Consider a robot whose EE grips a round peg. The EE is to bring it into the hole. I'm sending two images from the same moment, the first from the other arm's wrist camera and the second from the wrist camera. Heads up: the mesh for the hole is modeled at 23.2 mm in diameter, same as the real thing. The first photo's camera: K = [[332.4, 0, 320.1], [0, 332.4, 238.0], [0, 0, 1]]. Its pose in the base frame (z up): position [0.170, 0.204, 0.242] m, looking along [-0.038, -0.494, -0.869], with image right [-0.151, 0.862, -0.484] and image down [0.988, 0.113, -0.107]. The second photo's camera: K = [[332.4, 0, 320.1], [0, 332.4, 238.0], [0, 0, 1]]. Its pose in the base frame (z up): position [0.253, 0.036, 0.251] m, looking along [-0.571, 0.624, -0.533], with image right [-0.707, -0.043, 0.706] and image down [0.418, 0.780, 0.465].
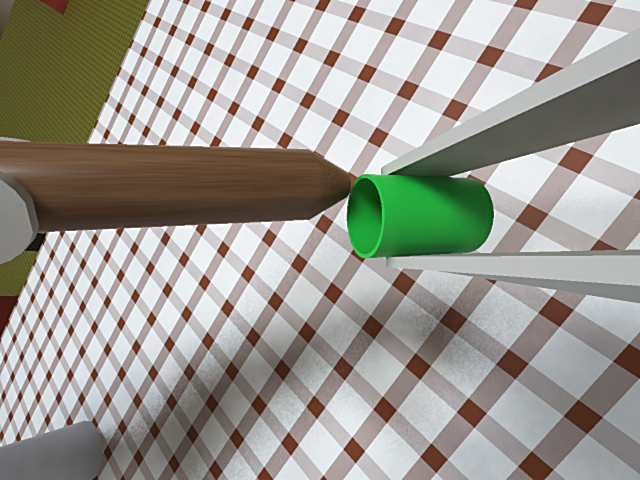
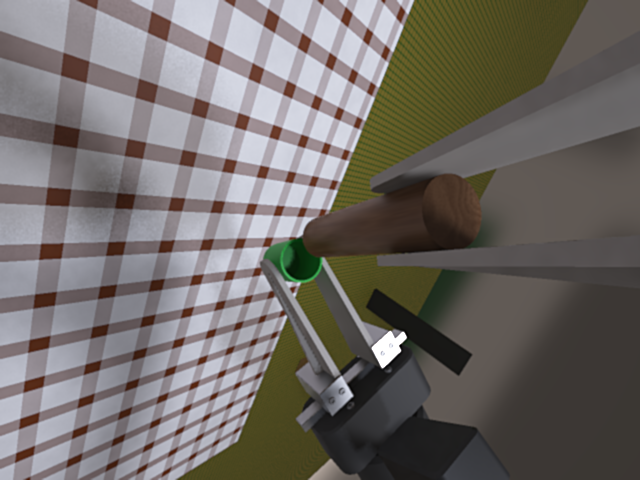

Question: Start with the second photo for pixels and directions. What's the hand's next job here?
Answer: Move the round peg 10.9 mm toward the bottom of the picture and 7.6 mm toward the viewer. Then push it straight in.
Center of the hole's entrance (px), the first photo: (363,216)
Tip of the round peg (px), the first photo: (345,184)
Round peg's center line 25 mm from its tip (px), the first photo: (269,185)
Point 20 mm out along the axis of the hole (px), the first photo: (300,216)
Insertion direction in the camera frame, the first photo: [0.95, -0.03, 0.32]
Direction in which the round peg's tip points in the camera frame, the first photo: [0.94, -0.06, 0.32]
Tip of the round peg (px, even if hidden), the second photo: (312,239)
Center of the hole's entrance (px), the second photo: (302,260)
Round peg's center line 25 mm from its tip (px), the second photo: (330,235)
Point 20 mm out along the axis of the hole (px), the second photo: (316,258)
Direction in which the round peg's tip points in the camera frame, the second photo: [-0.39, 0.07, 0.92]
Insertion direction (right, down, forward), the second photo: [-0.42, 0.09, 0.90]
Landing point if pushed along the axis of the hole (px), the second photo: (311,239)
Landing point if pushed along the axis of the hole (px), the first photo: (351,184)
